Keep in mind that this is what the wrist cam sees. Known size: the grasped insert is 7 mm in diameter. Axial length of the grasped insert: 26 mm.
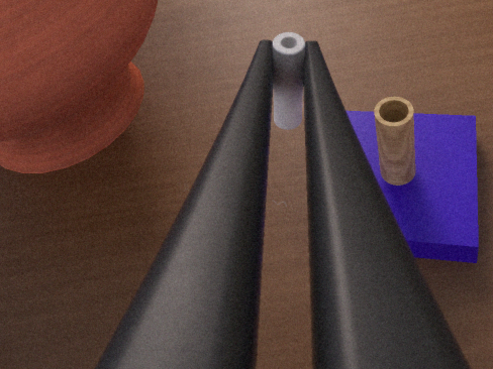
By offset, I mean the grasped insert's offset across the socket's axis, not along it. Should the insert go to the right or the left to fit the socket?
It should go to the right.
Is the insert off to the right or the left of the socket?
It's off to the left.
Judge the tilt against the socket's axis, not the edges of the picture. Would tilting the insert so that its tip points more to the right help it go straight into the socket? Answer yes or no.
yes
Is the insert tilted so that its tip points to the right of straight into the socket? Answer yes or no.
no
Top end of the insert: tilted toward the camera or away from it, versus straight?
Toward
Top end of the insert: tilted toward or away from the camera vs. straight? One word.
toward
